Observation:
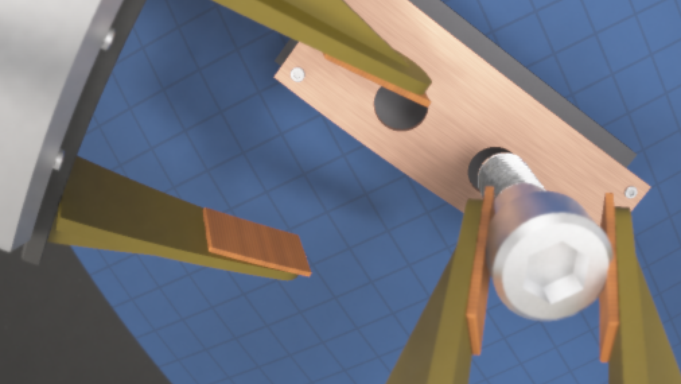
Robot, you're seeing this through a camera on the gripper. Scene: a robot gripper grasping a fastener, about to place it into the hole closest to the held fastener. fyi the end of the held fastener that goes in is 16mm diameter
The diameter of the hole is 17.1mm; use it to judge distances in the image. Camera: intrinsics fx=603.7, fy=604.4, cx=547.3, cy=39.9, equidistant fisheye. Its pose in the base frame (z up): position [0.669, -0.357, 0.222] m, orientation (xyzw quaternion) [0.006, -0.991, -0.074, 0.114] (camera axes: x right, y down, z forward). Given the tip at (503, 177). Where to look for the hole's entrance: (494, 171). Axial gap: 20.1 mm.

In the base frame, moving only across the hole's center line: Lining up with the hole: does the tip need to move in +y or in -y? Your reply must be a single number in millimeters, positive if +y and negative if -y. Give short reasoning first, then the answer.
Move right ≈ -2.0 mm, along [-0.93, -0.36, 0.00]
Move away from the camera ≈ 5.4 mm, along [-0.36, 0.93, 0.00]
y: -2.0 × -0.36 + 5.4 × 0.93 = 5.7 mm
=> 5.7

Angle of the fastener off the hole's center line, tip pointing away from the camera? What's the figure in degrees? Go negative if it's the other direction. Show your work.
If it were straight, the fastener would be seen about 23° from end-on
It's seen about 21° from end-on
Its tail end leans 23 - 21 = 2° toward the camera, so its tip points away from the camera
=> 2

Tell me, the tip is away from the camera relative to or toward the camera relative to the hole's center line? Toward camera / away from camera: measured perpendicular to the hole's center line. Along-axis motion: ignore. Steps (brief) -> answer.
Tip at (503, 177), hole at (494, 171)
Gap along the axis ≈ 20.1 mm
Pushed straight in, it lands at (493, 154)
Its miss has a component of 15.6 px toward the camera
Scale that way ≈ 2.89 px/mm
Offset = 15.6 / 2.89 = 5.4 mm
=> toward

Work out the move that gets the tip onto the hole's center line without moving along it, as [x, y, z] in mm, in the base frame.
[-0.1, 5.7, 0.0]

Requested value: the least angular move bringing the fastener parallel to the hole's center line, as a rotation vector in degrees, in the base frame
[-3, 1, 0]

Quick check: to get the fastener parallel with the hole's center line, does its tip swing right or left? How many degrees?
right, 2 degrees

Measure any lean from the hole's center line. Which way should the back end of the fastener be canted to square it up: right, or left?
It should be canted left.

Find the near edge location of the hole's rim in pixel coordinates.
(484, 148)

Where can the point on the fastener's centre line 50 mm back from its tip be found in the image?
(545, 252)

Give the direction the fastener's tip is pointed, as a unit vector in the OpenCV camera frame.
[-0.24, -0.10, 0.96]

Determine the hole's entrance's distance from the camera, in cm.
19.6 cm

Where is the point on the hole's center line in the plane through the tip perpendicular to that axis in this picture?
(504, 195)
